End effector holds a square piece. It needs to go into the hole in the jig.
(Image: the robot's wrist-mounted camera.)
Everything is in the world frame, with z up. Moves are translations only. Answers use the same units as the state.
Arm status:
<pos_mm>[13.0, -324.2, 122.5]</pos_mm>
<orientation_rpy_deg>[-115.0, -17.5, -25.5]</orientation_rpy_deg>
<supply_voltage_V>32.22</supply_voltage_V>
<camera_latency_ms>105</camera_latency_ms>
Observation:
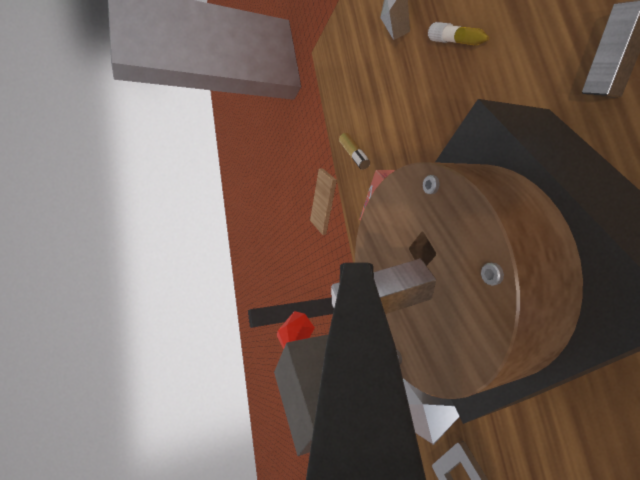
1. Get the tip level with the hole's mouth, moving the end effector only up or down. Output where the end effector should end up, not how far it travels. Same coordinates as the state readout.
[13.0, -324.2, 110.1]
